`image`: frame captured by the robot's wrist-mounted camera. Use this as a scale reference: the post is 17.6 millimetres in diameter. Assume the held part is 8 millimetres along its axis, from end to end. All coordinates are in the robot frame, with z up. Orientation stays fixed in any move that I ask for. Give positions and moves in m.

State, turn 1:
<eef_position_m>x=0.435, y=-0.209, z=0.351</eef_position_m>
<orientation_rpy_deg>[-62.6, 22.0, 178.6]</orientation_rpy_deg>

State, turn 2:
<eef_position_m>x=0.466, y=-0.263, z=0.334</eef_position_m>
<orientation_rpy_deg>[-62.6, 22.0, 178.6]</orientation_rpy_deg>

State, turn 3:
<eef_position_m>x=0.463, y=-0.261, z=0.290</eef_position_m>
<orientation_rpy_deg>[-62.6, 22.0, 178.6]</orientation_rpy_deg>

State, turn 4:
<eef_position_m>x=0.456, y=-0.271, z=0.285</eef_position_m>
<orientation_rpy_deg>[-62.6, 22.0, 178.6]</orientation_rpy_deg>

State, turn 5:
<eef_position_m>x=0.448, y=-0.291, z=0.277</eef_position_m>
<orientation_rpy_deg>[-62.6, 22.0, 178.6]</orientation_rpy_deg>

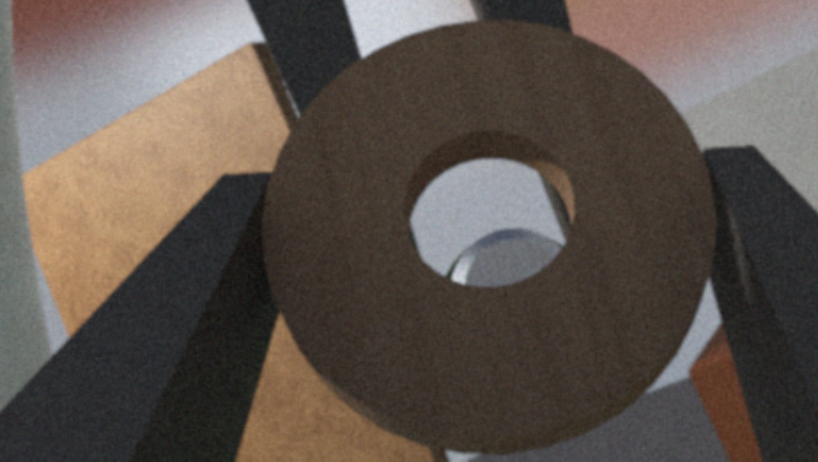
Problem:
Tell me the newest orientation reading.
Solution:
[-62.6, 22.0, 178.6]

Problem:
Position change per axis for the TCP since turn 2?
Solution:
x=-0.018, y=-0.028, z=-0.057
